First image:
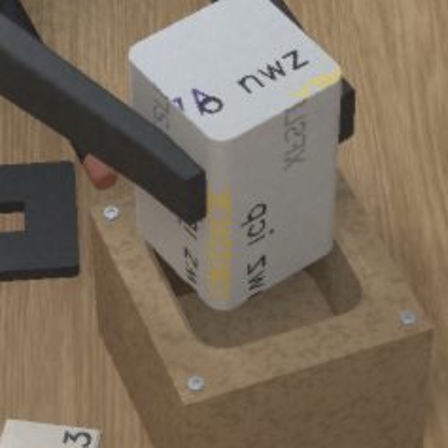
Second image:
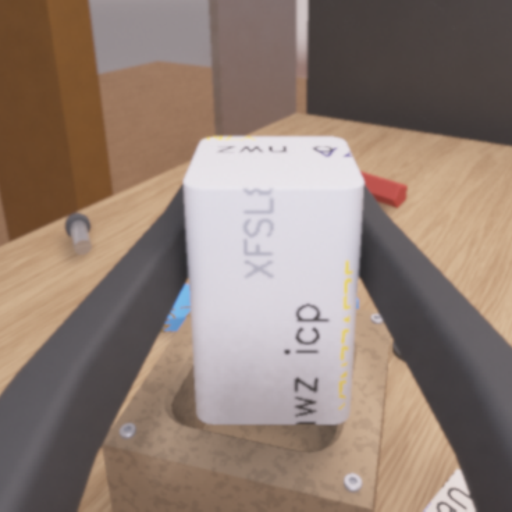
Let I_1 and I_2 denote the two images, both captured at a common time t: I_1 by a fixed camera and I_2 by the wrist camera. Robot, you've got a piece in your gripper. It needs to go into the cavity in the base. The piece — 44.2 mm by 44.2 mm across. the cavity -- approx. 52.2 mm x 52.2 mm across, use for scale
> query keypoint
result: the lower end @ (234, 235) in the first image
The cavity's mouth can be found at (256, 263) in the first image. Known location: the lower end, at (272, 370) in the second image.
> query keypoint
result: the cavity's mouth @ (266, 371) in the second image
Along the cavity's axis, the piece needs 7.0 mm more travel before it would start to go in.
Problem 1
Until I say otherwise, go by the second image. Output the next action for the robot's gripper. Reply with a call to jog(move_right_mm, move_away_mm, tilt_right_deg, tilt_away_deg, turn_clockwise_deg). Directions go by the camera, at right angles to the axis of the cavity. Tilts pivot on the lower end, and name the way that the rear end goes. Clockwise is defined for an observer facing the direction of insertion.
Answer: jog(-2.1, 7.6, -1, -2, 15)
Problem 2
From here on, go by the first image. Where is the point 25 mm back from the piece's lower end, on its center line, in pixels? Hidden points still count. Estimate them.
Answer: (234, 177)
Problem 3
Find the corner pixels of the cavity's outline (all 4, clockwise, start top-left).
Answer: (142, 227), (304, 180), (373, 300), (205, 351)
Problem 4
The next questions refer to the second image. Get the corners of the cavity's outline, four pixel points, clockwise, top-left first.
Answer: (220, 313), (354, 335), (331, 452), (160, 415)
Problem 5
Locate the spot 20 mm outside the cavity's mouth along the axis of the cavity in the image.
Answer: (265, 321)
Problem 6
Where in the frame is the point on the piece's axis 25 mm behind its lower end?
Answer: (273, 302)
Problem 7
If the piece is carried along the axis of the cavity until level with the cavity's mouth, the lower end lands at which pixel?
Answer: (273, 388)
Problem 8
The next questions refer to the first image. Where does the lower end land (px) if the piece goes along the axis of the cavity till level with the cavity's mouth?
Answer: (235, 251)
